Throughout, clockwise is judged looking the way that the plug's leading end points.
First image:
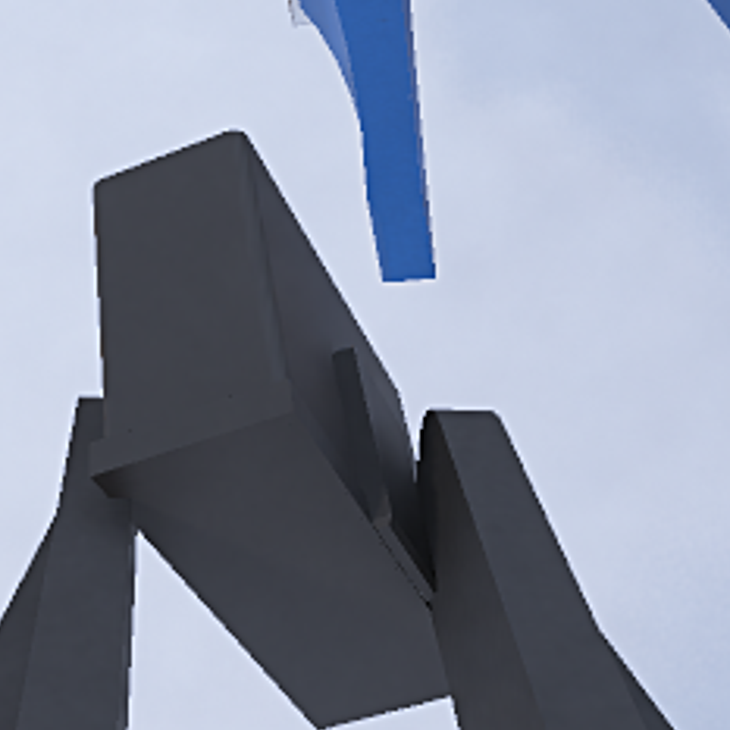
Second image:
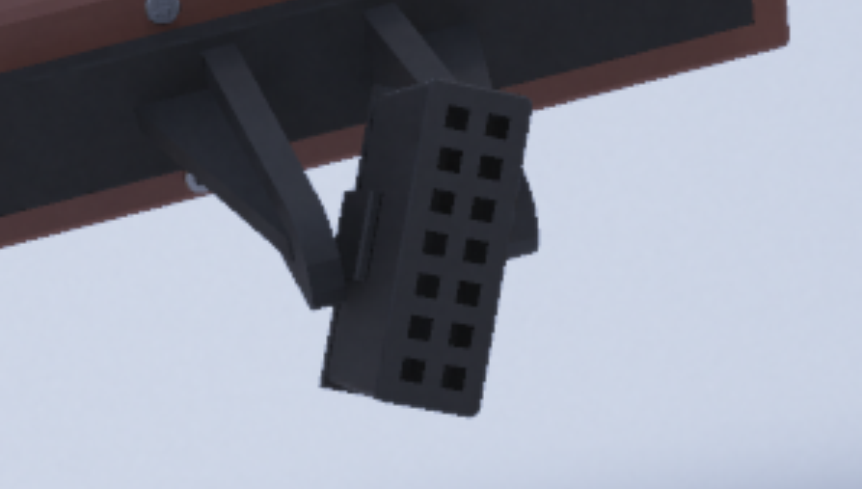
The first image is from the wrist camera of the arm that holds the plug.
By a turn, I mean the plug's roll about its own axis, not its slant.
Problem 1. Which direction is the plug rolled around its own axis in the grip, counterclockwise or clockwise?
counterclockwise
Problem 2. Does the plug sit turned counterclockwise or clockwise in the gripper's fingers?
counterclockwise
